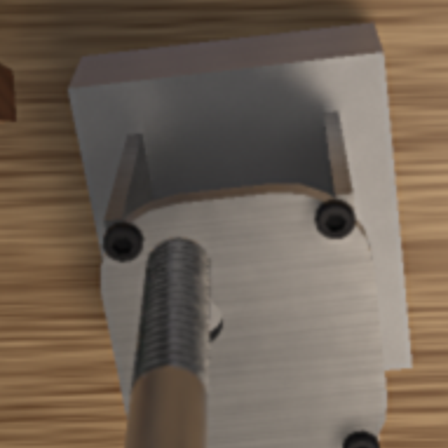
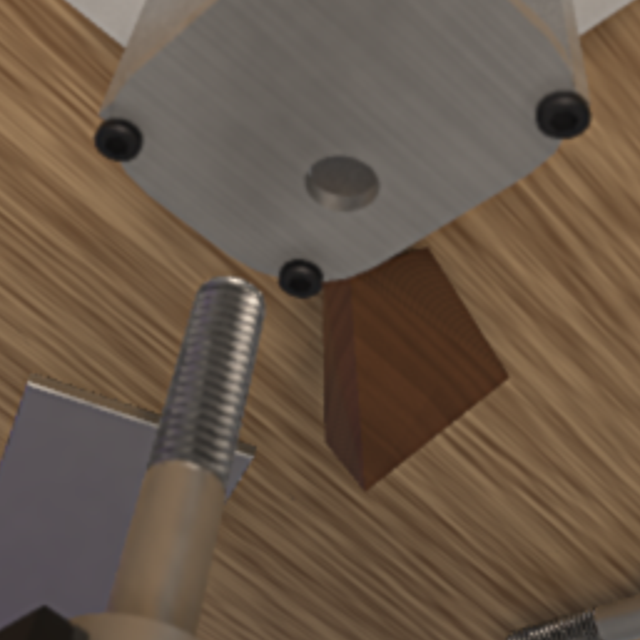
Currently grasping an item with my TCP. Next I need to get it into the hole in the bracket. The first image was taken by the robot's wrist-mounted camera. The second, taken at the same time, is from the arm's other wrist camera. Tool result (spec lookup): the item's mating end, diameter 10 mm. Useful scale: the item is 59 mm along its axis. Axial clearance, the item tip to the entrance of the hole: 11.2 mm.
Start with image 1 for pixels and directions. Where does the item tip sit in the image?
(178, 263)

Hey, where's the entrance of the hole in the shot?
(193, 321)

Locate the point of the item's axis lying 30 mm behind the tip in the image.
(168, 402)

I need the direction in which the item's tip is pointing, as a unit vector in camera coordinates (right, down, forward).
[-0.04, -0.32, 0.95]

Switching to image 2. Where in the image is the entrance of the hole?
(341, 184)

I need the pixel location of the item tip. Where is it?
(231, 299)

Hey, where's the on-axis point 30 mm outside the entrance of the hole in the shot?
(321, 360)

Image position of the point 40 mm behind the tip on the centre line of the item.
(163, 574)

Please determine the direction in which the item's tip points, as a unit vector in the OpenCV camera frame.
[0.17, -0.58, 0.80]

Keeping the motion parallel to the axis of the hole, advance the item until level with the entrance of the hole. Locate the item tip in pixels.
(243, 241)

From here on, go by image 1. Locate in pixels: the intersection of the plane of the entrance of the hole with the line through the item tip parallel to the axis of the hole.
(183, 224)

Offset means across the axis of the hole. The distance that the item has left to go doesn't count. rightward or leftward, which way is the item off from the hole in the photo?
leftward

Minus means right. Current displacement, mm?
3.4 mm

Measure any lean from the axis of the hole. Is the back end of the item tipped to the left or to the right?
right

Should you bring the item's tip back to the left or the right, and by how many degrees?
The right, 2°

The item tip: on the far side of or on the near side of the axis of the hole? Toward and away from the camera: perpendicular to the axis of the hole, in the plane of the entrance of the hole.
Near side

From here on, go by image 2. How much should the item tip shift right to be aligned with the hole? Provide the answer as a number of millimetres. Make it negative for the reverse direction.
12.3

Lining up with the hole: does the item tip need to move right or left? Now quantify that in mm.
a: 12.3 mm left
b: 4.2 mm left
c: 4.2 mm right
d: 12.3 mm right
d

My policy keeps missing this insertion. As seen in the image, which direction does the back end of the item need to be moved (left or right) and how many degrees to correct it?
Right, 2 degrees

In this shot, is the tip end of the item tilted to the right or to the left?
It's tilted to the right.
